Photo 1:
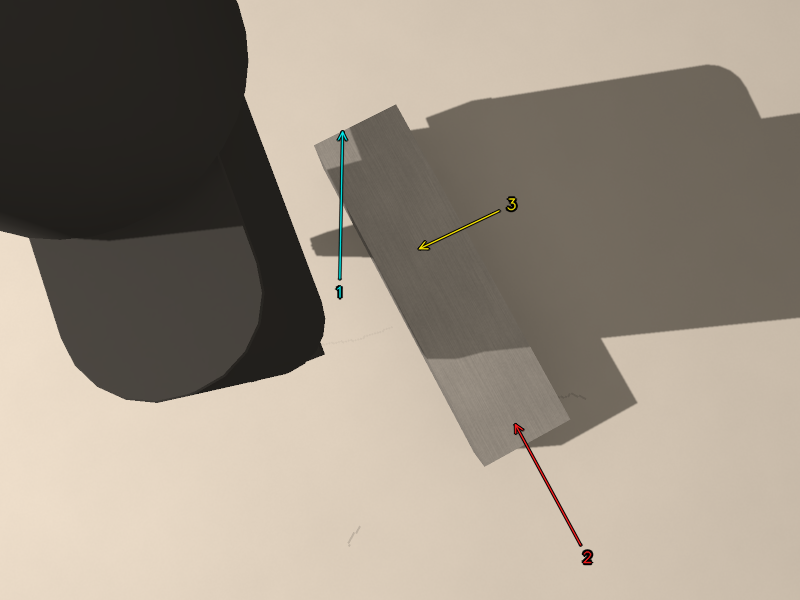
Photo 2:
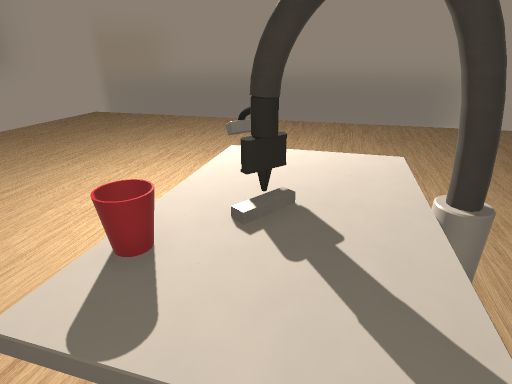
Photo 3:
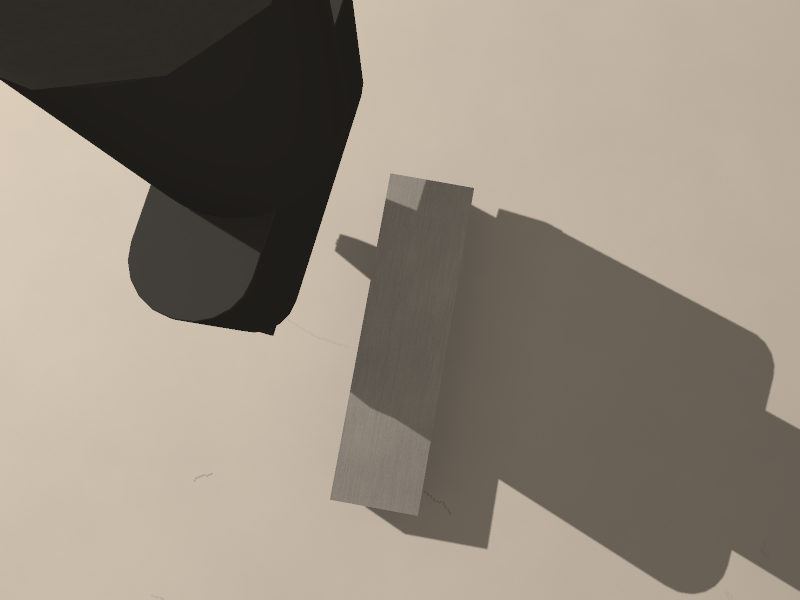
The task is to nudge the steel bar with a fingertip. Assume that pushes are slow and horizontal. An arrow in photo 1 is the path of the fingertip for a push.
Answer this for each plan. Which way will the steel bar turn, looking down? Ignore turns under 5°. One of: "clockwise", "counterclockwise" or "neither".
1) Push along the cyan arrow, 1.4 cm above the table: clockwise
